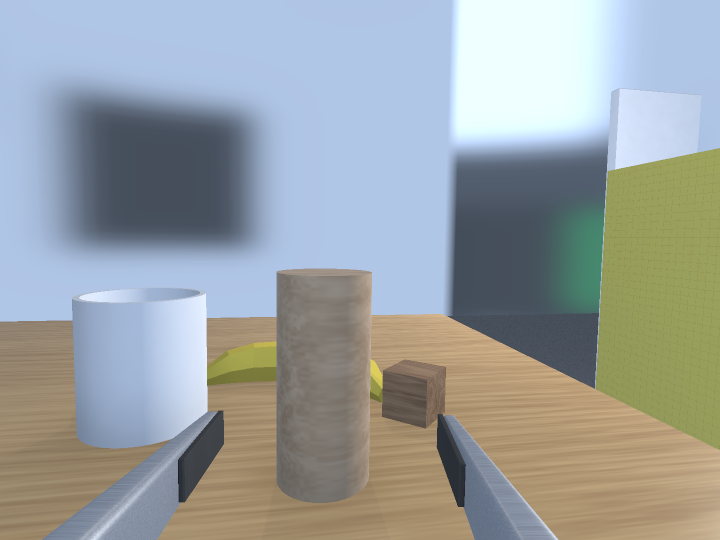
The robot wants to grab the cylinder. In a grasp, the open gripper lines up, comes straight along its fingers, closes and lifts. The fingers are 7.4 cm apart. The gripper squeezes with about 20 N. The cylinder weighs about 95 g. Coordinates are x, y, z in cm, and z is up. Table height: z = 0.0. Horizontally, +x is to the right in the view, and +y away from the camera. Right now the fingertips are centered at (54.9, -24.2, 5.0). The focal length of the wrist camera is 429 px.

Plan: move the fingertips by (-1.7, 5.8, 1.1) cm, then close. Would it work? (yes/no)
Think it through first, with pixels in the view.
Open fingertips: (225, 351) and (379, 353)
Their height above the table: 6.1 cm
Way in: clear.
The fingers overlap it by 2.2 cm from their tips.
Width at the pads: 4.4 cm
Once gripped, the pads press on it about 5° from head-on.
Weight: about 95 g
Center of mass: (323, 375)
The pads can hold that.
Answer: yes
